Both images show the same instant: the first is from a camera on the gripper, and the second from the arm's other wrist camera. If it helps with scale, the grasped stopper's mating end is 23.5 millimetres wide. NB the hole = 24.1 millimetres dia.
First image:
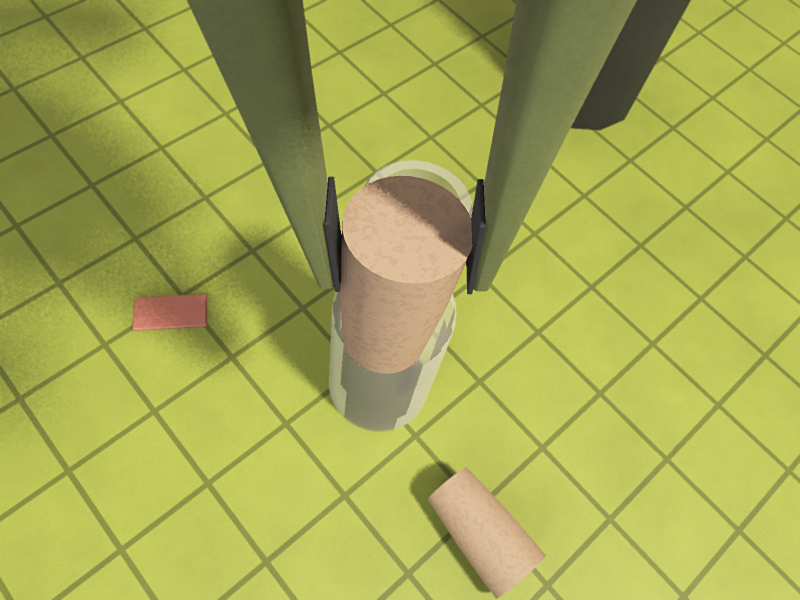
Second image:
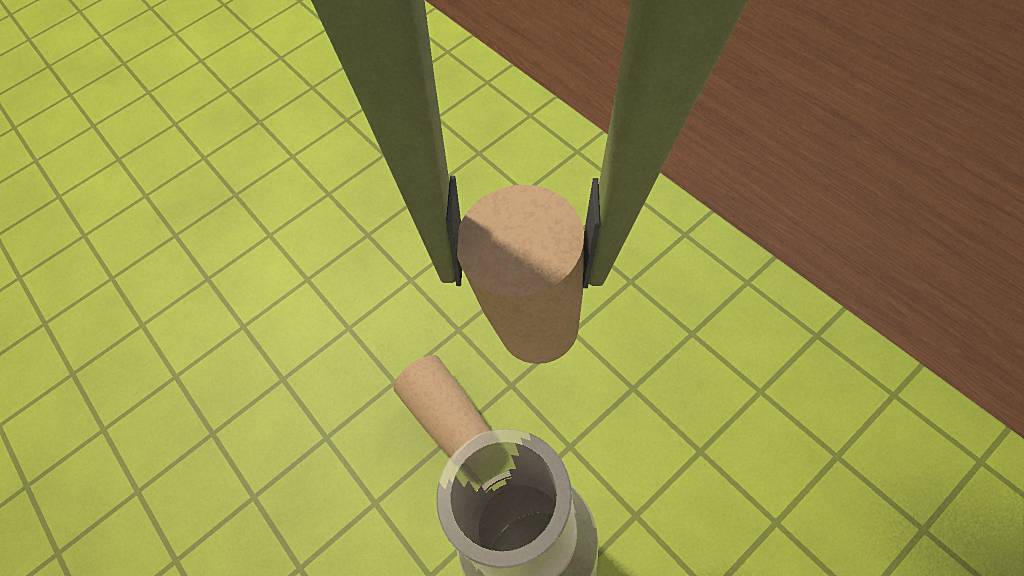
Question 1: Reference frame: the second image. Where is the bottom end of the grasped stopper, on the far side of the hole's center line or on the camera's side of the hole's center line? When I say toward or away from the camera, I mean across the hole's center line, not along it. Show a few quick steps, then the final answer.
The second image: tip at [538, 326], hole at [503, 494]
The first image: tip at [384, 335], hole at [417, 204]
Let g be the gap along the axis, d the offset away from the second image's camera, and s the offset to the right in the second image
s ≈ 18.4 mm
In the second image it looks 31.3 mm out along the axis: 0.24 g + 0.94 d - 0.24 s = 31.3
In the first image it looks -32.2 mm out along the axis: 0.59 g - 0.73 d - 0.34 s = -32.2
Solving: g = 2.3 mm, d = 37.4 mm
Final answer: far side

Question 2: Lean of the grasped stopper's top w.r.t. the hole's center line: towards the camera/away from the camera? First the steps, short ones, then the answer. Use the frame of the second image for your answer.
If it were straight, the grasped stopper would be seen about 26° from end-on
It's seen about 23° from end-on
Its top leans 26 - 23 = 3° towards the camera, so its tip points away from the camera
Final answer: towards

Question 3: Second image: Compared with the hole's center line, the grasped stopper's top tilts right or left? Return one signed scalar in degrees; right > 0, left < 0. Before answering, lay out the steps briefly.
Tip at [538, 326]
30 mm back along its center line: [526, 270]
If it were straight, that would be at [529, 264]
The difference has a component of 4.7 px left
At about 4.72 px/mm, that's 4.7 / 4.72 = 1.0 mm
Its top leans asin(1.0 / 30) = 2° that way, so its tip points right
Final answer: -2
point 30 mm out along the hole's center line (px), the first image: [433, 129]
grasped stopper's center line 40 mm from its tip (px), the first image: [406, 238]
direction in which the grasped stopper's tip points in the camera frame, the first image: [-0.12, 0.52, 0.85]
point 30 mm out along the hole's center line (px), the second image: [485, 459]
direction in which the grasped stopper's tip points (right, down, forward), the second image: [0.12, 0.44, 0.89]
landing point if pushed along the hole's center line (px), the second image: [539, 330]
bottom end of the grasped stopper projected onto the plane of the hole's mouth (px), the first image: [383, 339]
